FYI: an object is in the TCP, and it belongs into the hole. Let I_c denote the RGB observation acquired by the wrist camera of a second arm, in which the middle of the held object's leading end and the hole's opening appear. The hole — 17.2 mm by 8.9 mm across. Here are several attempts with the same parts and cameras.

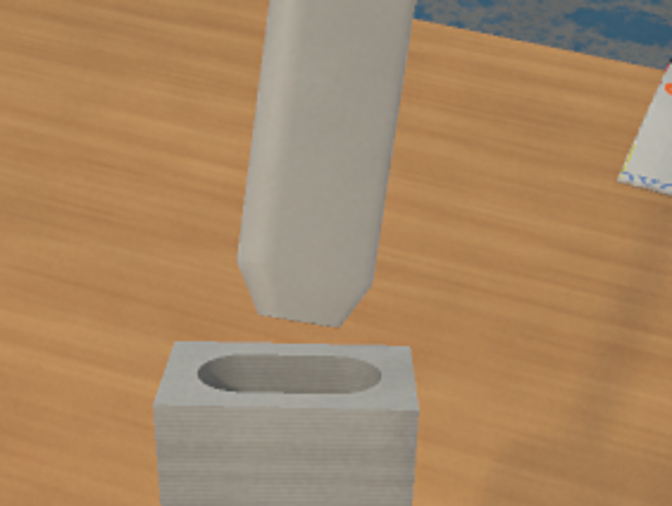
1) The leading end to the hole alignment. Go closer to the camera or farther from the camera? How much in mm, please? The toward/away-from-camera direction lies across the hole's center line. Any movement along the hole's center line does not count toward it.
5 mm farther
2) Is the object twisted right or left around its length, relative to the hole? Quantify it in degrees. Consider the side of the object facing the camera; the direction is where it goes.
28.7 degrees right
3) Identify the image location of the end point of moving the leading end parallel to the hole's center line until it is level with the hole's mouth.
(299, 397)

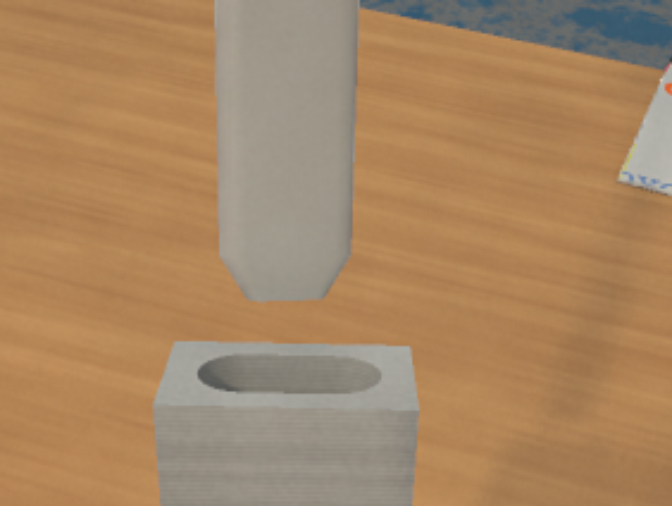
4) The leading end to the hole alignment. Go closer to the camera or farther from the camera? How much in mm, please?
6 mm closer
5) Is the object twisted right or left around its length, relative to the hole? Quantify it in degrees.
16.4 degrees right
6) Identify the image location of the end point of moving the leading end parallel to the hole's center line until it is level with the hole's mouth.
(285, 349)
